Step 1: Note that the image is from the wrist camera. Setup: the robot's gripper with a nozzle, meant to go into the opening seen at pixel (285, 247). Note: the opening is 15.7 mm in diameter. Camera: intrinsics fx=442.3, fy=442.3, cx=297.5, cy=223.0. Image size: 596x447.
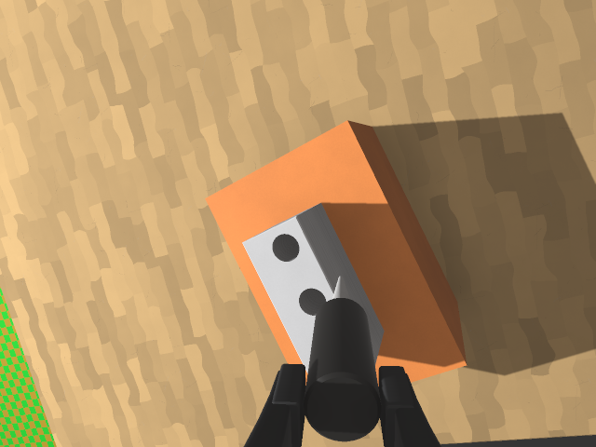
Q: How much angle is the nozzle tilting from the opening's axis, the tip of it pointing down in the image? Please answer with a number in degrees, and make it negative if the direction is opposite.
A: -0.5

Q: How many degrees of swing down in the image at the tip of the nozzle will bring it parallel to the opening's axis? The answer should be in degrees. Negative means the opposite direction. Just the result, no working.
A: 0.5

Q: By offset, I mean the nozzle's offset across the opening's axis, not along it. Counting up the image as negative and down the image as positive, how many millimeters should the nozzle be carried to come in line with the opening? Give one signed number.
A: -10.1 mm

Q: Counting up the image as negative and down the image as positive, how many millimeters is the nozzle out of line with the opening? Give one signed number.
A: +10.1 mm

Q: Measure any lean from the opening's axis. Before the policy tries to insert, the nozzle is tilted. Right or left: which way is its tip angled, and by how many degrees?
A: Left, 11.5 degrees

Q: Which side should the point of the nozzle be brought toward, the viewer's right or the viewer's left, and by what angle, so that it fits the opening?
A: The viewer's right, 11.5°
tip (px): (340, 278)
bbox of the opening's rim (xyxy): [272, 233, 299, 261]
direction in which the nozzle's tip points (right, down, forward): [0.09, -0.19, 0.98]
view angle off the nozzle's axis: 17.9 degrees
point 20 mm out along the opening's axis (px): (273, 256)
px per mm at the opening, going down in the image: 1.8
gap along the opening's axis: 13.3 mm
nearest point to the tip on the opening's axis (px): (277, 253)
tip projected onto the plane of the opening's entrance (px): (345, 270)
